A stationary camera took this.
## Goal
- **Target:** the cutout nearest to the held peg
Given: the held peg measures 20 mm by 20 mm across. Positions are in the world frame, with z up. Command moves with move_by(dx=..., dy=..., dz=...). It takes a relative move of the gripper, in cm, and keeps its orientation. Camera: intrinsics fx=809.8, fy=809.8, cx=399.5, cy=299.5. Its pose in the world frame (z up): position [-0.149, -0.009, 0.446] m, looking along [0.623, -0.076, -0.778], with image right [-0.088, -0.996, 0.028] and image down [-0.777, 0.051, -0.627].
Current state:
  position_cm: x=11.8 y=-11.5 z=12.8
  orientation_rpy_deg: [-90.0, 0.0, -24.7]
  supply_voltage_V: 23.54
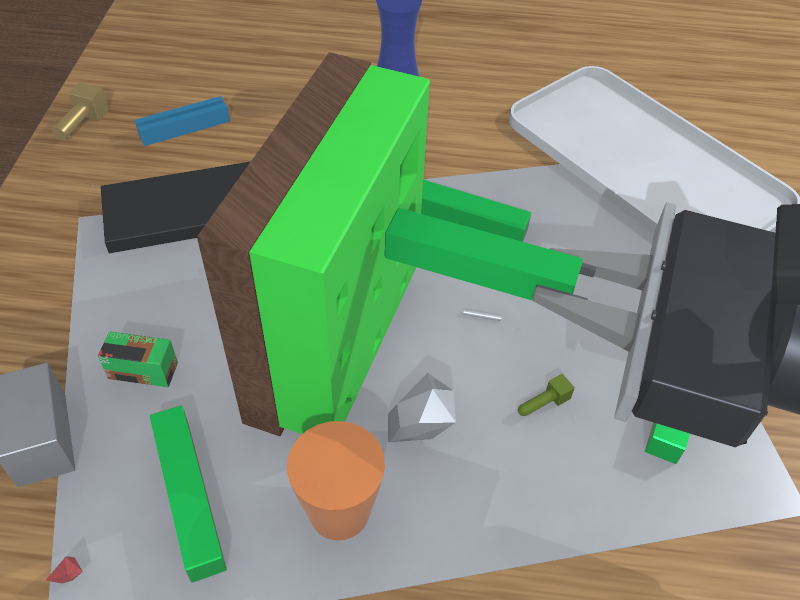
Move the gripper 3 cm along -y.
move_by(dx=0.0, dy=-3.0, dz=0.0)
